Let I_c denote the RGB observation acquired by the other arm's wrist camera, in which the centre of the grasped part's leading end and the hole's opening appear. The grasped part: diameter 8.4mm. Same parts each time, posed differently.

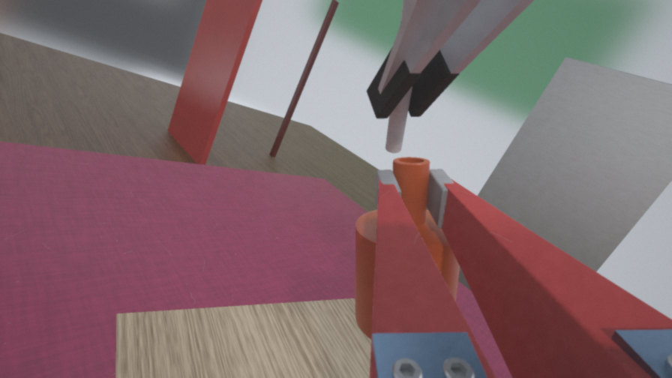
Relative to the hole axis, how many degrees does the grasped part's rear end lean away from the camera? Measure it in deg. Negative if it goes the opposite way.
-30
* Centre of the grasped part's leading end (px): (393, 148)

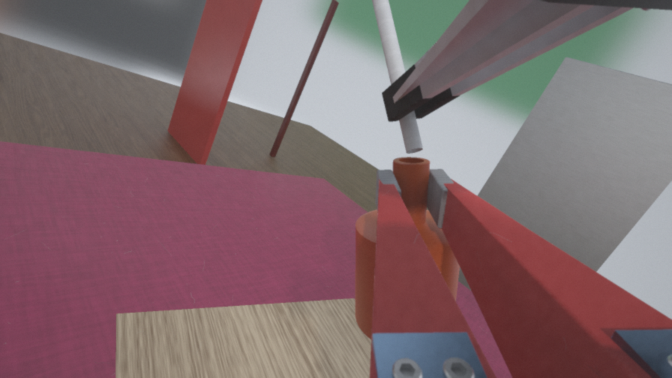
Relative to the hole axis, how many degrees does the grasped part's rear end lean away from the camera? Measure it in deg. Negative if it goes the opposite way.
24
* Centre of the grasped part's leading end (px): (414, 150)

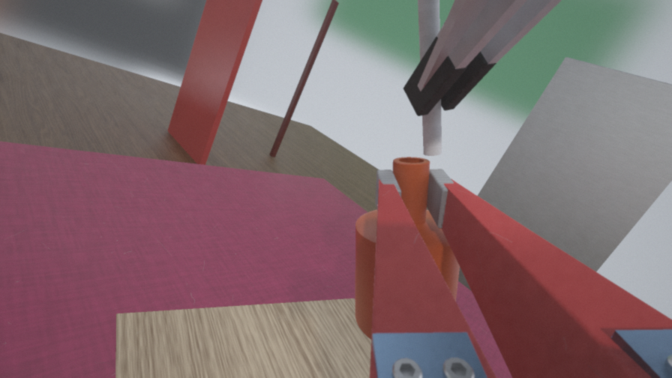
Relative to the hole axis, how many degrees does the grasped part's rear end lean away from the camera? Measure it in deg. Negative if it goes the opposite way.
-4
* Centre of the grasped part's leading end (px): (432, 153)

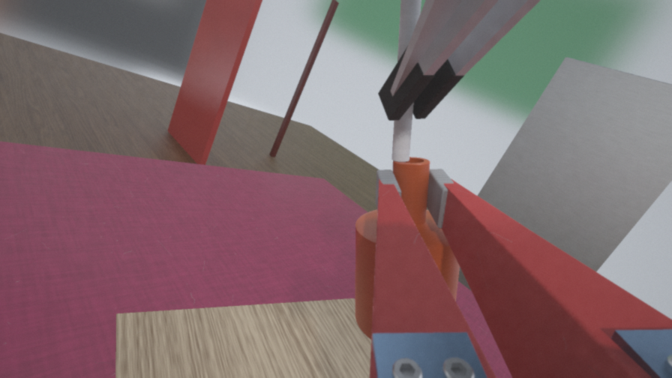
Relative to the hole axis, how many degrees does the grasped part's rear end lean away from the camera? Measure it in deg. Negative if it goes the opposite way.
-2
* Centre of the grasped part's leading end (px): (400, 159)

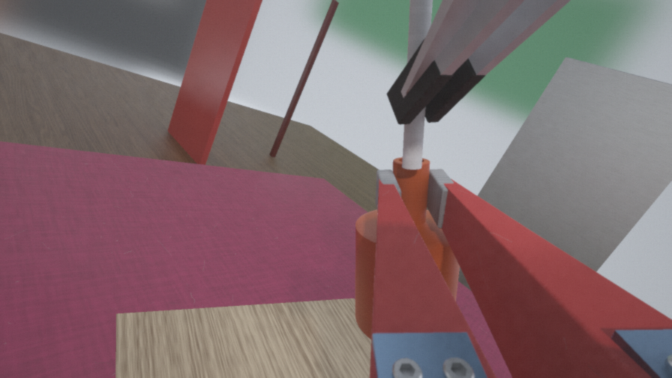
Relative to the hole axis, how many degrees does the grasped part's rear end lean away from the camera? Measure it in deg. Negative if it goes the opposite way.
0
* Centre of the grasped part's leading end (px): (411, 167)

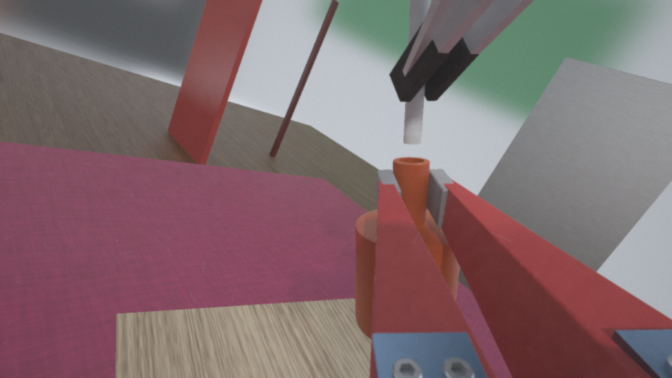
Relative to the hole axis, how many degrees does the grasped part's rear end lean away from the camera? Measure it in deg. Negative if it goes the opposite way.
0
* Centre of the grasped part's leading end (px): (412, 143)
